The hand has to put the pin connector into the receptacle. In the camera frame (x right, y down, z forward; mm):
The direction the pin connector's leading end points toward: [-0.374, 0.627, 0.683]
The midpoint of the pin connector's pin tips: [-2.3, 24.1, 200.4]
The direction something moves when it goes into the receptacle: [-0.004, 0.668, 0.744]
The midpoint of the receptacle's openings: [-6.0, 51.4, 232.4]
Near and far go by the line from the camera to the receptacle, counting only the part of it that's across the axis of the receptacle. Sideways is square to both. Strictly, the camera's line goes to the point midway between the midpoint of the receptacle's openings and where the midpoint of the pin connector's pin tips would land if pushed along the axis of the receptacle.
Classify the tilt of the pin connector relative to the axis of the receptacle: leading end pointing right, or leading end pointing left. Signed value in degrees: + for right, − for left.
-22

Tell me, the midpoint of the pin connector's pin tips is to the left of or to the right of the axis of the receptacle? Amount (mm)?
right, 3 mm

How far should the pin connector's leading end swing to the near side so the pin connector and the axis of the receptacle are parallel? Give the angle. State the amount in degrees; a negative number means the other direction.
0

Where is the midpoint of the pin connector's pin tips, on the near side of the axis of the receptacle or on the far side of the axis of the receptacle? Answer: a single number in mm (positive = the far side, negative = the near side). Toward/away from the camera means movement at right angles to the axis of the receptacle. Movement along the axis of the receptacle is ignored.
-1
